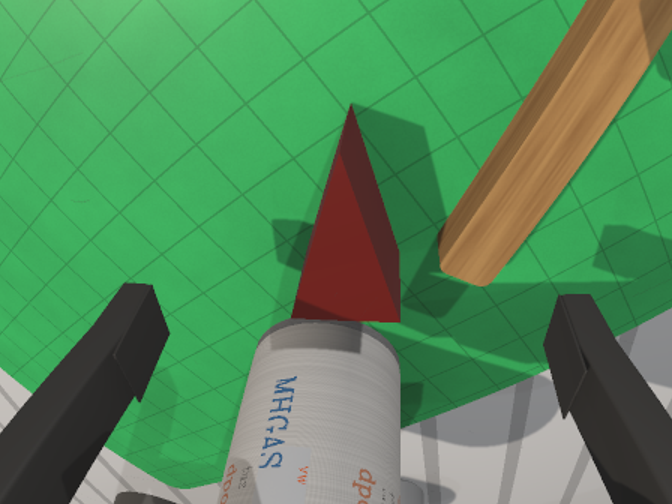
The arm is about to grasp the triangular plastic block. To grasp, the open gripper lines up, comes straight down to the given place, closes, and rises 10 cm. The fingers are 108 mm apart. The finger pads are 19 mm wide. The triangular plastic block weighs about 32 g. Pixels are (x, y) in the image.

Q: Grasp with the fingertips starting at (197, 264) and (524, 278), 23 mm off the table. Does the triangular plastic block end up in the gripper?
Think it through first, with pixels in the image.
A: Way in: clear.
The fingers overlap it by 12 mm from their tips.
Width at the pads: 33 mm
Once gripped, the pads press on it about 5° from head-on.
Weight: about 32 g
Center of mass: (348, 237), 13 mm horizontally from the middle of where it's gripped
The pads can hold that.
Answer: Yes.
